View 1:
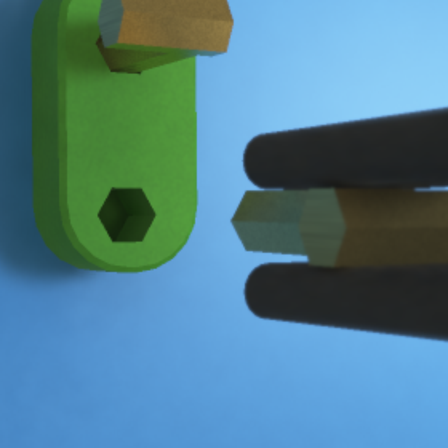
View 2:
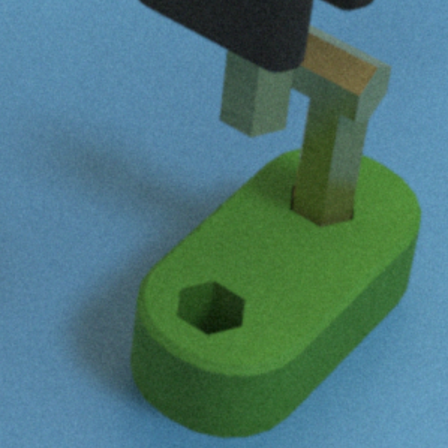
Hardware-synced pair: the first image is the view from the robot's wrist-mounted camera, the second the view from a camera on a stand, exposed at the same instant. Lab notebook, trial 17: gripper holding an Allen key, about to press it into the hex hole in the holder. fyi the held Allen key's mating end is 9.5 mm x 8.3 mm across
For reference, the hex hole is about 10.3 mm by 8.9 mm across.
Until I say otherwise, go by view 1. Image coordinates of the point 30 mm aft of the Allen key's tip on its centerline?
(386, 225)
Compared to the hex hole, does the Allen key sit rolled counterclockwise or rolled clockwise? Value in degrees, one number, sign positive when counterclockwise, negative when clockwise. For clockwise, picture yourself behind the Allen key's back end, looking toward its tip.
0
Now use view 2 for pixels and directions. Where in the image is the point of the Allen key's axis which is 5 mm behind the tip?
(257, 86)
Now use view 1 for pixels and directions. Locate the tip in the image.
(259, 220)
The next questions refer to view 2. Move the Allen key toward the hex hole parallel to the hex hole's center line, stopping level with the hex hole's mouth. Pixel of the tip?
(223, 324)
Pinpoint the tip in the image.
(253, 115)
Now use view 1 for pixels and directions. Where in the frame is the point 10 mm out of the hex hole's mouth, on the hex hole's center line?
(152, 214)
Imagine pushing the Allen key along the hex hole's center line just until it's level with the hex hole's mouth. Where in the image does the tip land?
(144, 222)
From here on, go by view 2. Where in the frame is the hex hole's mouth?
(210, 307)
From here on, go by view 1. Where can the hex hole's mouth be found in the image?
(127, 214)
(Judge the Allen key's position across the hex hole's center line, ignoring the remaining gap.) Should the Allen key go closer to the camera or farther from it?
Closer
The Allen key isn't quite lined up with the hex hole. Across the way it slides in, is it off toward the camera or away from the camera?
away
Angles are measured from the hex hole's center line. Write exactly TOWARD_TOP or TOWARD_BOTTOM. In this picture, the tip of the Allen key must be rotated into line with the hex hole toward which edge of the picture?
TOWARD_BOTTOM
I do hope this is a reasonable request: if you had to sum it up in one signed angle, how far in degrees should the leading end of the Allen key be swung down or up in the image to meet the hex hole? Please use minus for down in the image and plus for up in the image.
-2°
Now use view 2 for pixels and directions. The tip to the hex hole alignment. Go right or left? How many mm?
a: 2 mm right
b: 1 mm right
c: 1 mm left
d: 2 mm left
d
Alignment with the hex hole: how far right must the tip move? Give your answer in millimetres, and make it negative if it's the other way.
-2
